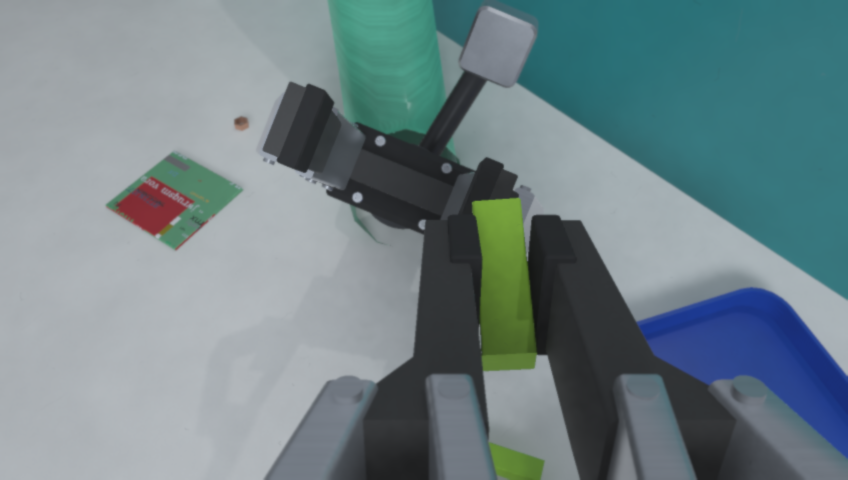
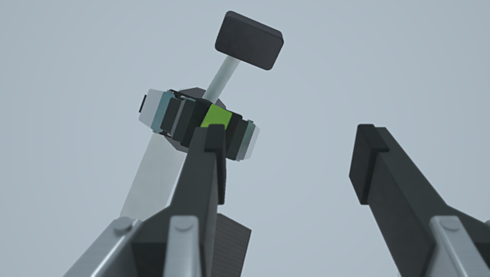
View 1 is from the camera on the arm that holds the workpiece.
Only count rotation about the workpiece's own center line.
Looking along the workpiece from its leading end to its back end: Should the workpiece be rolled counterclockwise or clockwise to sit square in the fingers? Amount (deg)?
6° counterclockwise
